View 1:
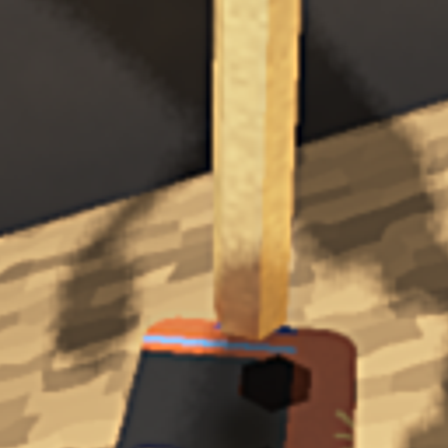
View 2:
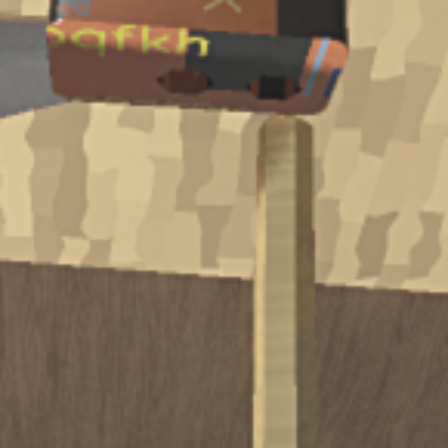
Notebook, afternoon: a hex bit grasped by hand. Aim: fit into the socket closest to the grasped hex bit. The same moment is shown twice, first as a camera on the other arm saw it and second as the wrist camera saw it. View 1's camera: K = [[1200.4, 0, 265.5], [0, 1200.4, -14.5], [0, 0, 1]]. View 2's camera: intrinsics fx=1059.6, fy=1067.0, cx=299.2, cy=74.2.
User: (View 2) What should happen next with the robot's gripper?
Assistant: Turn the hex bit 19 degrees clockwise, as seen from its tail end. Move the hex bit 1.4 mm left and 2.5 mm farther from the camera. Then guide it straight in.
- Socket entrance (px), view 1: (275, 382)
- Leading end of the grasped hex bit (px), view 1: (249, 317)
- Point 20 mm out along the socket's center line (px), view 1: (281, 207)
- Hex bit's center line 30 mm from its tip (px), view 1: (256, 31)
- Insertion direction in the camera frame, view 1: [-0.02, 0.90, 0.43]
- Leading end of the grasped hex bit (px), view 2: (285, 125)
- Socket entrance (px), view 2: (274, 88)
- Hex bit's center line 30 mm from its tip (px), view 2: (285, 364)
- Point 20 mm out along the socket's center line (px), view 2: (273, 232)
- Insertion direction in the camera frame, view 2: [-0.01, -0.88, 0.48]
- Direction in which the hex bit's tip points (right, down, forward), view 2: [-0.01, -0.88, 0.48]
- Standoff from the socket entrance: 6.6 mm
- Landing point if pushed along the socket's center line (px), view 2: (285, 79)
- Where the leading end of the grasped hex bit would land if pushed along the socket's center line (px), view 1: (248, 372)
